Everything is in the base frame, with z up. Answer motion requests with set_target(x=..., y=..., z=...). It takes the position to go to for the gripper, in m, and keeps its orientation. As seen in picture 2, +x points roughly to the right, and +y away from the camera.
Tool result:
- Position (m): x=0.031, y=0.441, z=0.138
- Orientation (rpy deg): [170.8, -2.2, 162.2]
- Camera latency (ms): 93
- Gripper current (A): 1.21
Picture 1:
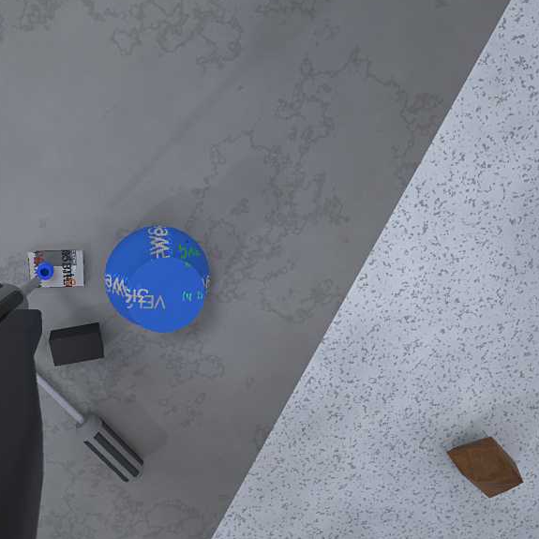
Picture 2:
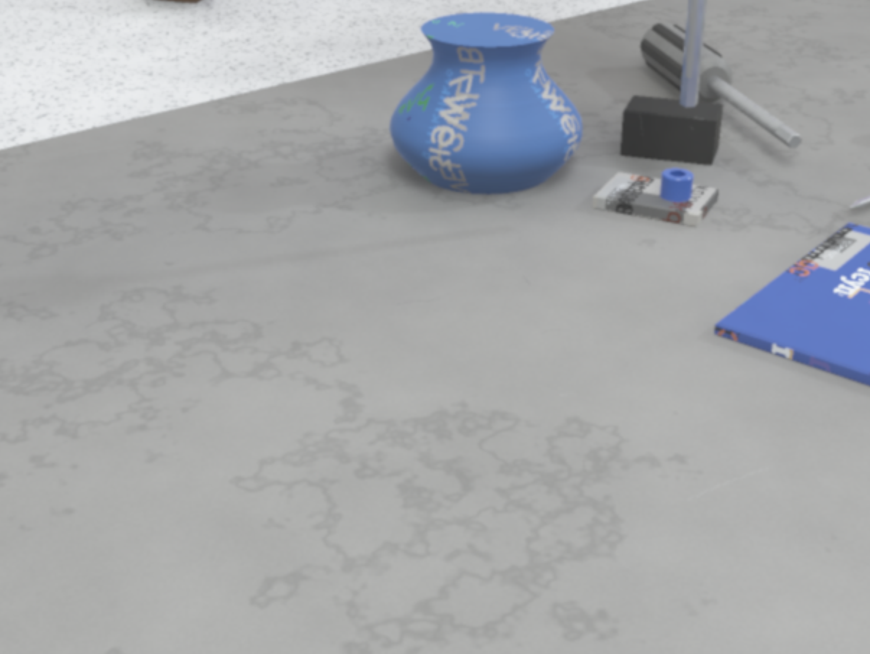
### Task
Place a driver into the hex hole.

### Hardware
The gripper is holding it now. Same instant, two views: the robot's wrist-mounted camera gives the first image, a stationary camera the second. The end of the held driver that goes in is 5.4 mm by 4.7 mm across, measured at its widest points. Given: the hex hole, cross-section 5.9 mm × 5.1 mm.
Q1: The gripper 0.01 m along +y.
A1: set_target(x=0.031, y=0.451, z=0.138)
